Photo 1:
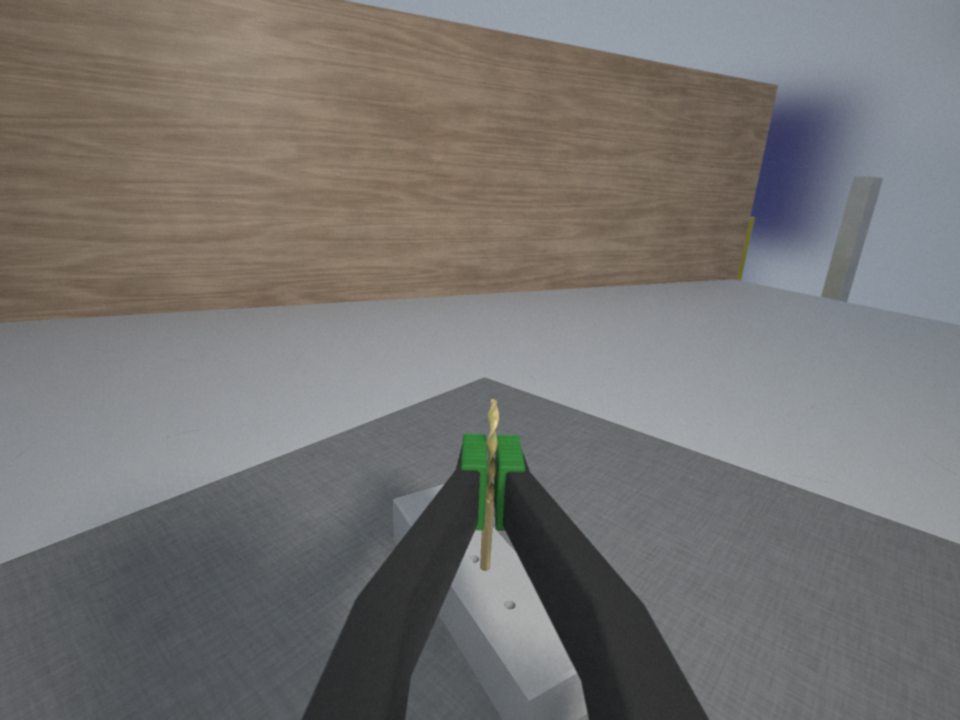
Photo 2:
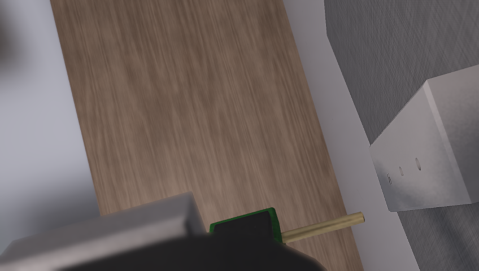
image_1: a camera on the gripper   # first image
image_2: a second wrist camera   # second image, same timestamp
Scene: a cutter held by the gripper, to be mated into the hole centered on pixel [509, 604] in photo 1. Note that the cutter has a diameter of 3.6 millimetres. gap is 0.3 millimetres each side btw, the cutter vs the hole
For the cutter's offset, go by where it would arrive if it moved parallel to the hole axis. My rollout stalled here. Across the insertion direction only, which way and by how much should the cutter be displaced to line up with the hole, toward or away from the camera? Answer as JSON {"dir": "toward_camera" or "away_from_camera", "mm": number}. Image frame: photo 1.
{"dir": "away_from_camera", "mm": 5.9}
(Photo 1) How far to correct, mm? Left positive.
-9.6 mm
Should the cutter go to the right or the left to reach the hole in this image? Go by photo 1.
The right
